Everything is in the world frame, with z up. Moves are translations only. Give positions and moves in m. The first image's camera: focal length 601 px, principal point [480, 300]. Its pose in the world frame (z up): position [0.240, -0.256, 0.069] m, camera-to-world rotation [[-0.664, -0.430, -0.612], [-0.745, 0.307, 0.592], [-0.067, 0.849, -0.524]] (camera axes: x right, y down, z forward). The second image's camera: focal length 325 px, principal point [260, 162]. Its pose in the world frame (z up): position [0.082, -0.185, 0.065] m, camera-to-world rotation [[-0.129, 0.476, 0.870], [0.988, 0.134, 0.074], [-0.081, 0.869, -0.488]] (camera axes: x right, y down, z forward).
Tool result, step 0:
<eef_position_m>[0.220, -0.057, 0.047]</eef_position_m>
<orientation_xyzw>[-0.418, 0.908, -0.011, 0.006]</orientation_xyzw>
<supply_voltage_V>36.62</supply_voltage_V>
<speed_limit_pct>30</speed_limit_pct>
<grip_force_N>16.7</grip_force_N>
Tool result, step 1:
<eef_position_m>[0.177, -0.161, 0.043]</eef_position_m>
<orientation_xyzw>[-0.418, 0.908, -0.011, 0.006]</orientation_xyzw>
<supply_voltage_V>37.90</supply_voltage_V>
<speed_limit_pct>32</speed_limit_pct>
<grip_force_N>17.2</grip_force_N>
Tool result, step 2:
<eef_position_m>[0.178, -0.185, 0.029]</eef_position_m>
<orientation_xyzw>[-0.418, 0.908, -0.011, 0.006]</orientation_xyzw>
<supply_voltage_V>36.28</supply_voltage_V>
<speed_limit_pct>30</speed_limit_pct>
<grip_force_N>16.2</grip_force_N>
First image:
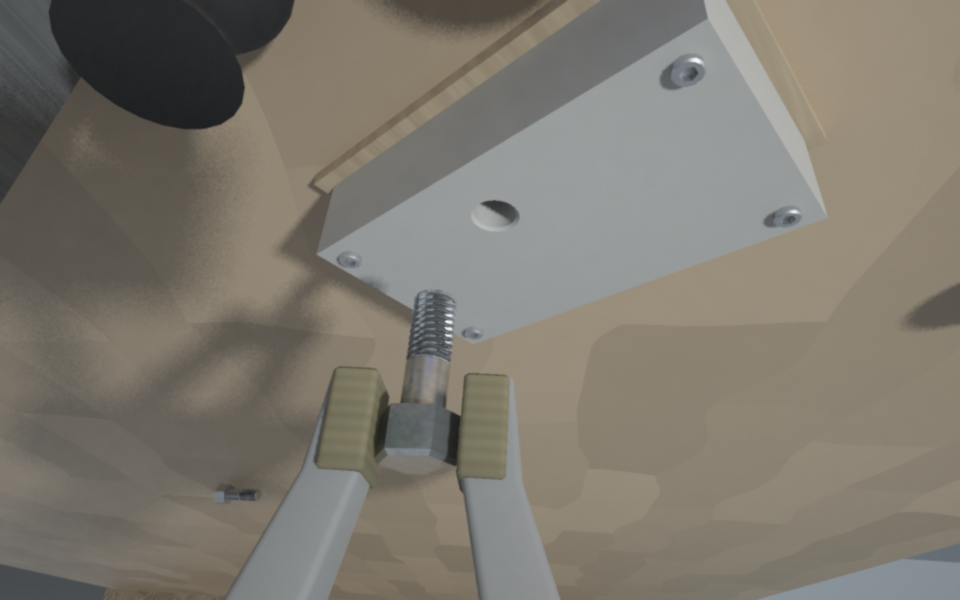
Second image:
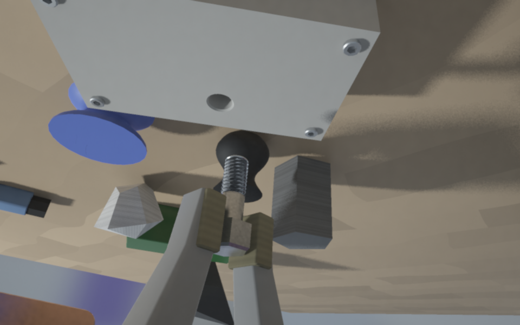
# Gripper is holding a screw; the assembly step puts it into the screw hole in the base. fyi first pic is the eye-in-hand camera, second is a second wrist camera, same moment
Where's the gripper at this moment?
[0.178, -0.185, 0.029]
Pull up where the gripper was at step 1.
[0.177, -0.161, 0.043]
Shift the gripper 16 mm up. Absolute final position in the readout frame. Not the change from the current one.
[0.178, -0.185, 0.045]
